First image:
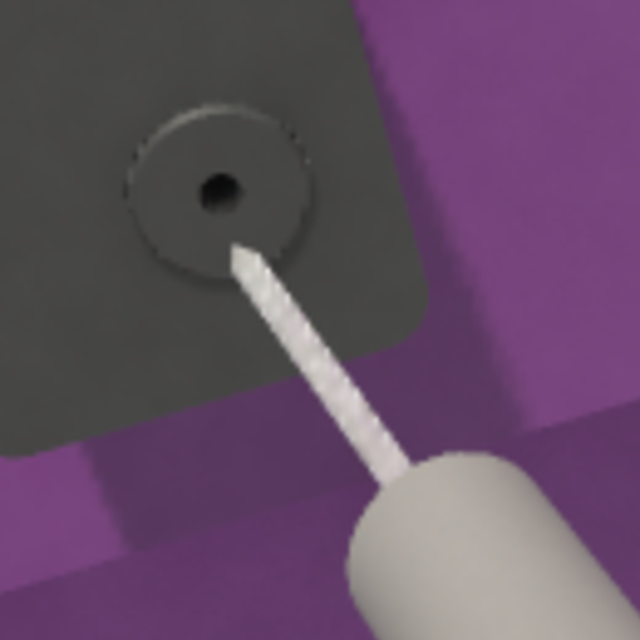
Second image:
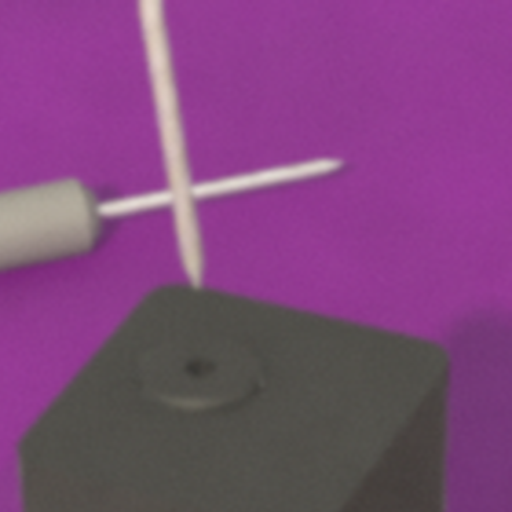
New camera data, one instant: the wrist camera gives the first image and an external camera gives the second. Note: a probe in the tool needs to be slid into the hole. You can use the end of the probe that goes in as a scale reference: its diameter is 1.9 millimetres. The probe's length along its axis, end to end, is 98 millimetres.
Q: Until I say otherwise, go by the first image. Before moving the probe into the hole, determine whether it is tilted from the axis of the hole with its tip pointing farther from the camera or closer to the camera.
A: closer

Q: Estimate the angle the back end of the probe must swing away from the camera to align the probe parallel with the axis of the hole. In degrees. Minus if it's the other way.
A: -3

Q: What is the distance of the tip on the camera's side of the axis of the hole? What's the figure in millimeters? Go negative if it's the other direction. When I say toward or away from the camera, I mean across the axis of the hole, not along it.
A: 0.0

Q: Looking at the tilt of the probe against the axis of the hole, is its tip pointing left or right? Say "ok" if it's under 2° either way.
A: left

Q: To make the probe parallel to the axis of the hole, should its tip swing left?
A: no
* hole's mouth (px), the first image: (220, 194)
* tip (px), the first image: (234, 247)
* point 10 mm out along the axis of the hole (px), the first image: (237, 257)
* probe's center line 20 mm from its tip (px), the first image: (335, 389)
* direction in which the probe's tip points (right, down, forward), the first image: [-0.33, -0.32, 0.89]
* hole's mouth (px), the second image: (200, 367)
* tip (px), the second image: (198, 287)
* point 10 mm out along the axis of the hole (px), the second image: (197, 273)
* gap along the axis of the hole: 8.5 mm
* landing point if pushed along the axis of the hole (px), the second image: (200, 367)
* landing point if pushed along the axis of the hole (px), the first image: (220, 194)
